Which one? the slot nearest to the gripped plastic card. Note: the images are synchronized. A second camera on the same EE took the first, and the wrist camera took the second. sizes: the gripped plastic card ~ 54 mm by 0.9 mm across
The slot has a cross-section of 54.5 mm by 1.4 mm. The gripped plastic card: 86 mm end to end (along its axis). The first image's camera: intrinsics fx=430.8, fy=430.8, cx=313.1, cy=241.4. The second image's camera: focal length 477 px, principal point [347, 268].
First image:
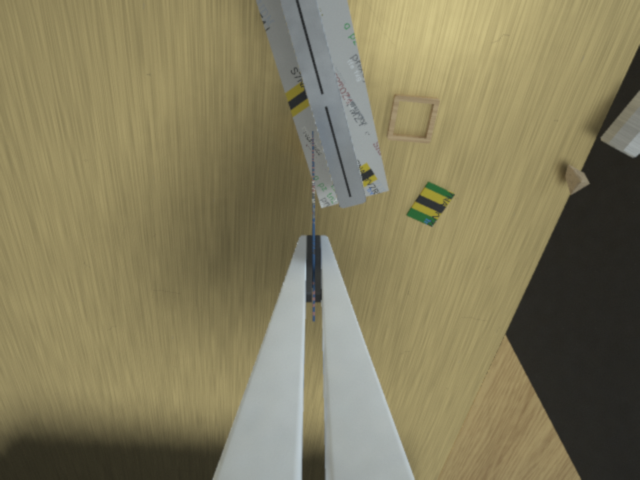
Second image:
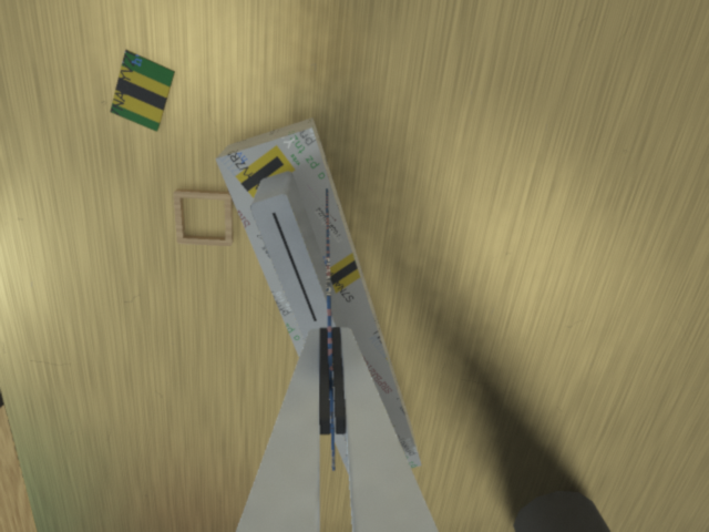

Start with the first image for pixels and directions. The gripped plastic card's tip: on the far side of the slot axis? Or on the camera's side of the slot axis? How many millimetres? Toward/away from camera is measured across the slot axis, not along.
far side, 11 mm
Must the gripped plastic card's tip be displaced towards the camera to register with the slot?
yes
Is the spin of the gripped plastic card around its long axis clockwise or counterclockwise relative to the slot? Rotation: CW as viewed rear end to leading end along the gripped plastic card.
clockwise
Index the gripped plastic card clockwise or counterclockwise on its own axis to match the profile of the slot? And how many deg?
counterclockwise, 16°
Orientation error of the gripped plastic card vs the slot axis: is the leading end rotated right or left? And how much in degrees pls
left, 1°
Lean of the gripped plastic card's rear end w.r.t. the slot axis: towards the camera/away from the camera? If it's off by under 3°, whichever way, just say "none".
none
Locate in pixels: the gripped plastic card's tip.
[312, 179]
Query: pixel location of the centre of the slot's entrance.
[338, 154]
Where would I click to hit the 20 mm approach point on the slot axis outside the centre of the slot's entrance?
[340, 168]
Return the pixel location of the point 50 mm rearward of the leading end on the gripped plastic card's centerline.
[313, 222]
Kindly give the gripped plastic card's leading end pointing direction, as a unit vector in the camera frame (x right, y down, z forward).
[-0.01, -0.52, 0.86]
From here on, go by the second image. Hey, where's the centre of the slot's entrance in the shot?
[295, 269]
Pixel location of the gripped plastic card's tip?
[328, 252]
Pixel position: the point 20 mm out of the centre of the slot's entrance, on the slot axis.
[293, 291]
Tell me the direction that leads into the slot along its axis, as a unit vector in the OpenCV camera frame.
[-0.06, -0.42, 0.91]
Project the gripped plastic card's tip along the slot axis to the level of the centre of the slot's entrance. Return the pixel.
[328, 244]
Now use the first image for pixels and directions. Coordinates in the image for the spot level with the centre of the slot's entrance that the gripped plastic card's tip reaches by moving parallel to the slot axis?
[312, 173]
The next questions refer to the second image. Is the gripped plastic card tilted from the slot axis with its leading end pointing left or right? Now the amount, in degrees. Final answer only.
right, 1°
